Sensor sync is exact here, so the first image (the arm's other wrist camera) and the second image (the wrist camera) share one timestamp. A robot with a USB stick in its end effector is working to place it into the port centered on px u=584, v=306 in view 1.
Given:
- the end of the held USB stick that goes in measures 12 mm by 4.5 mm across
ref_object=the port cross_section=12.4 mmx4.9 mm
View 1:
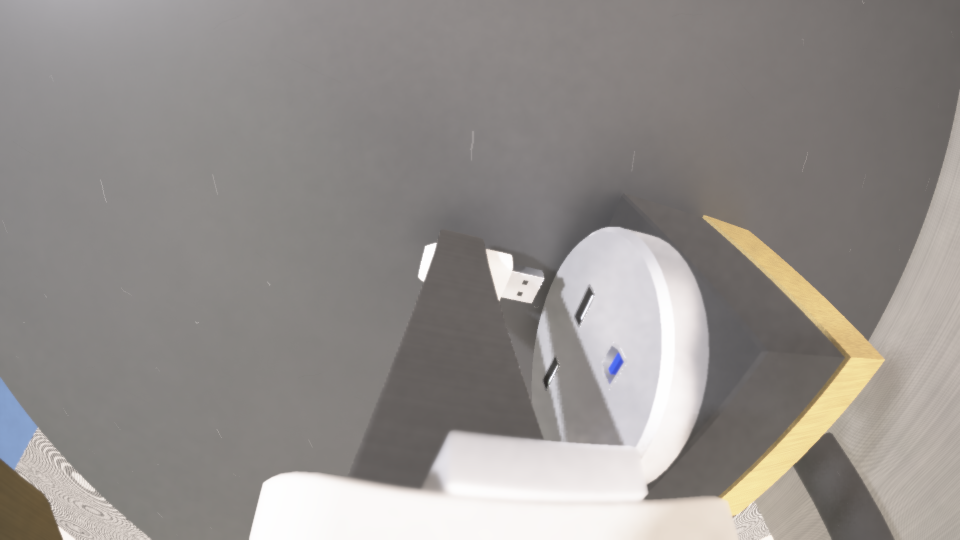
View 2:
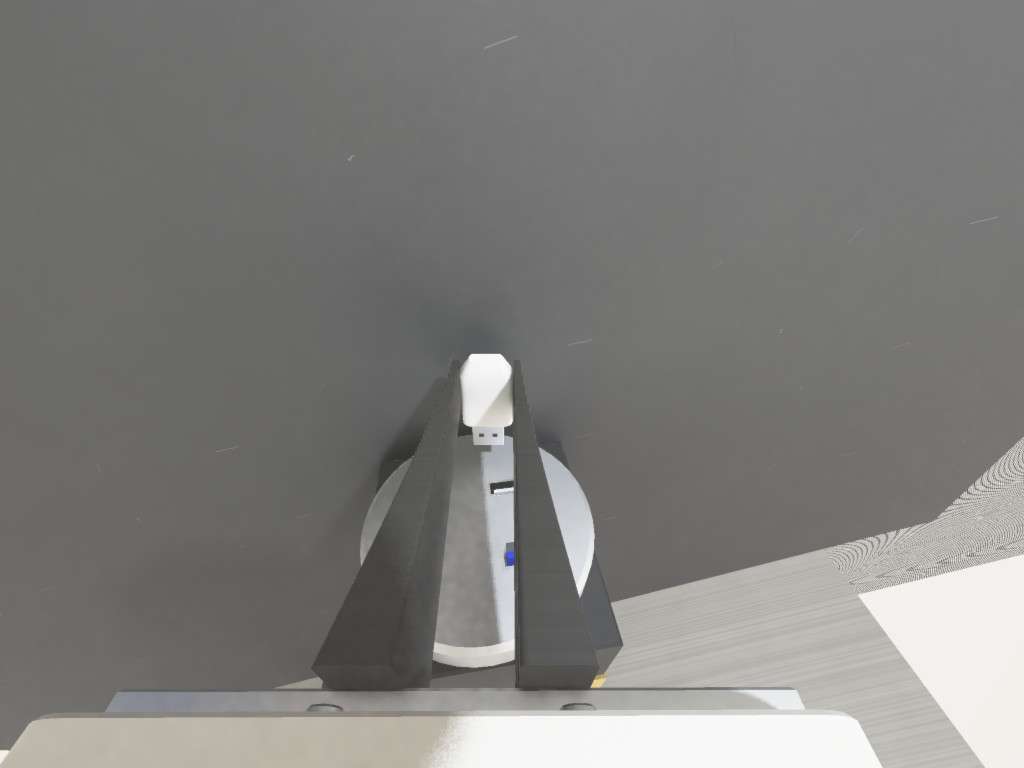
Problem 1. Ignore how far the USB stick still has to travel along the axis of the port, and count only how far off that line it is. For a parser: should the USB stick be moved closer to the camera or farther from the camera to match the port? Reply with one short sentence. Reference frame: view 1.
It should be moved closer to the camera.
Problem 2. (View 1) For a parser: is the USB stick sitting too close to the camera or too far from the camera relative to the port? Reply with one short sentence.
It is too far from the camera.
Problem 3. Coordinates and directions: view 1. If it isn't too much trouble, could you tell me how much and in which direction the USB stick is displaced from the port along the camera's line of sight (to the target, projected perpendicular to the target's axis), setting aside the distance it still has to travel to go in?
14.8 mm away from the camera
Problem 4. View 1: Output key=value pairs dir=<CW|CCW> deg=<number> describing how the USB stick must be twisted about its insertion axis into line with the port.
dir=CCW deg=8.2
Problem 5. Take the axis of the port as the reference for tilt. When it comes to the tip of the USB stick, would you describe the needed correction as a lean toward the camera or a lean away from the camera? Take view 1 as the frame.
Away
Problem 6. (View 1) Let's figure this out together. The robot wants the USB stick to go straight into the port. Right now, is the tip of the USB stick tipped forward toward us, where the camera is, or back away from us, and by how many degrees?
Forward toward us, 2.5 degrees.
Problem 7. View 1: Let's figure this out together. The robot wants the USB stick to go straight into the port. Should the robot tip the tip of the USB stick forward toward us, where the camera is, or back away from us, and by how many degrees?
Back away from us, 2.5 degrees.
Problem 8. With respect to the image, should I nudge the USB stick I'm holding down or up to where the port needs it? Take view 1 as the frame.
down
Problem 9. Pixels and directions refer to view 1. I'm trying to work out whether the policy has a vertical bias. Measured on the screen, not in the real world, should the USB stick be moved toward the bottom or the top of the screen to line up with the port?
Bottom
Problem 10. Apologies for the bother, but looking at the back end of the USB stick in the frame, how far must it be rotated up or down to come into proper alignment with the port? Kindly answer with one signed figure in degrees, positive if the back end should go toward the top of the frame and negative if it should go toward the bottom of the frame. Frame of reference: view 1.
-2.7°
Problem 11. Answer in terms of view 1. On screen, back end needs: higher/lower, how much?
Lower, 2.7°
